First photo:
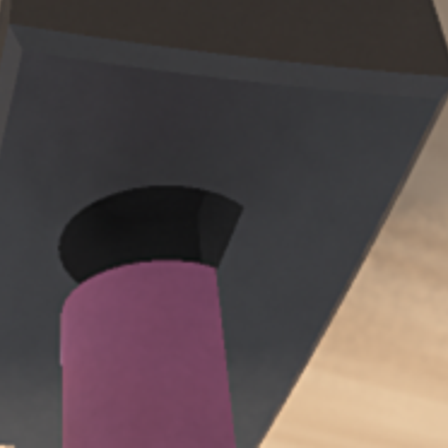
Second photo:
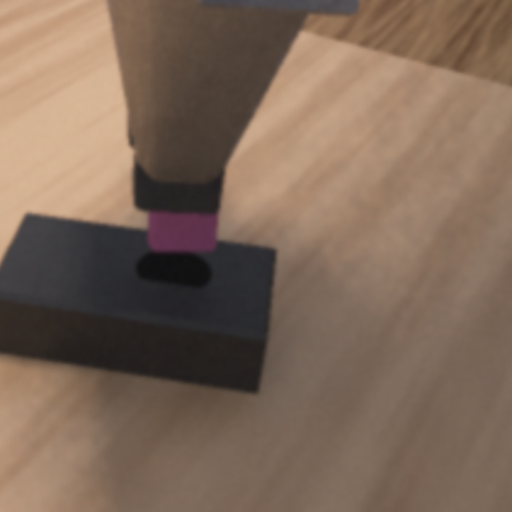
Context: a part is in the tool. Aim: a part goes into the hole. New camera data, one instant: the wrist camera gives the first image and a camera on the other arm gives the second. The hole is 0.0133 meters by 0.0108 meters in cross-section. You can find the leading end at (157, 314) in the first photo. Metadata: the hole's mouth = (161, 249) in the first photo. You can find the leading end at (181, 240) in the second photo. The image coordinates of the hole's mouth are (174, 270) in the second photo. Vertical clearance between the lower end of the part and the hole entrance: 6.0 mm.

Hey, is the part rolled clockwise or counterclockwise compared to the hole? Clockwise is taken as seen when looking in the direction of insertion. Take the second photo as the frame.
counterclockwise

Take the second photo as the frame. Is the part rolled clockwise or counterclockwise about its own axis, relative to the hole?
counterclockwise

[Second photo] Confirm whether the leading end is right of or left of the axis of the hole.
right

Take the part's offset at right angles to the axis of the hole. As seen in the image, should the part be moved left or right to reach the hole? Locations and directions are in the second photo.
Left

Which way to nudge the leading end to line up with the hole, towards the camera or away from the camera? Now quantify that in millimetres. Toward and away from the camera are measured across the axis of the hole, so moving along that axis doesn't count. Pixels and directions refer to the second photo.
0.5 mm towards

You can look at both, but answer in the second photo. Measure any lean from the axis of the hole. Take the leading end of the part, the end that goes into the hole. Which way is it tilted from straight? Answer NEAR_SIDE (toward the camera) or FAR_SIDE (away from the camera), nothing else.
FAR_SIDE
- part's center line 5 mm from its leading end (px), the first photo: (162, 381)
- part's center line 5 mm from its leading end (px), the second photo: (183, 215)
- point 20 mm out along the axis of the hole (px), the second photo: (184, 168)
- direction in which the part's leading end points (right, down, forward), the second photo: [-0.03, 0.79, 0.61]
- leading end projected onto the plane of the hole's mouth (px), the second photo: (178, 268)
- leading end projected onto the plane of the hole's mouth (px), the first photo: (155, 242)

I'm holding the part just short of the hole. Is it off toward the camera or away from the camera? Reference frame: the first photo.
It's off toward the camera.

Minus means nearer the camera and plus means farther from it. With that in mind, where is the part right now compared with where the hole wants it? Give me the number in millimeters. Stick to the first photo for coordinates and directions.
-0.9 mm

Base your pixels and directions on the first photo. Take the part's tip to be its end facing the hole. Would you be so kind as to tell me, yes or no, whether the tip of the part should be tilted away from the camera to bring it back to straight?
Yes

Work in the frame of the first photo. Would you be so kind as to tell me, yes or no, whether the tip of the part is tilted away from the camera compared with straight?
No
